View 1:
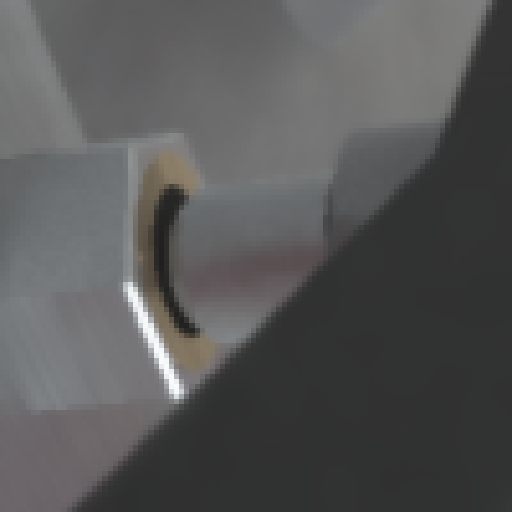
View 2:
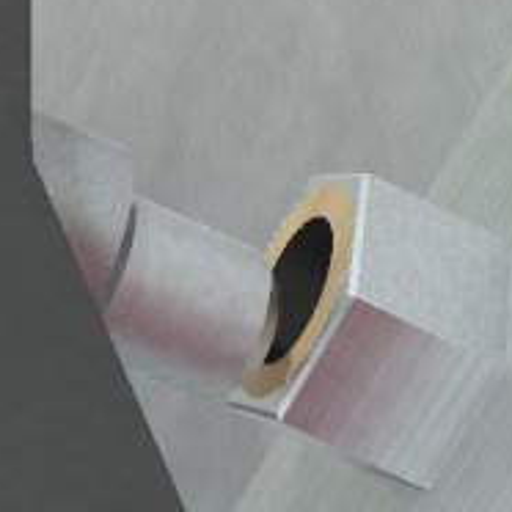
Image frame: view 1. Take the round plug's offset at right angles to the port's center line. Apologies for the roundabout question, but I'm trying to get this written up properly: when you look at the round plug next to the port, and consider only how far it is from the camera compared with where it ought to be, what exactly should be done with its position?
Move it farther from the camera
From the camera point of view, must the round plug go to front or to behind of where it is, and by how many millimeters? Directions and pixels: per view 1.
To behind, 5.0 mm
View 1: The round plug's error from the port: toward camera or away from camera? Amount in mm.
Toward camera, 5.0 mm.
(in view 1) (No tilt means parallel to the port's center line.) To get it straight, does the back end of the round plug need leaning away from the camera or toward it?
Away from the camera
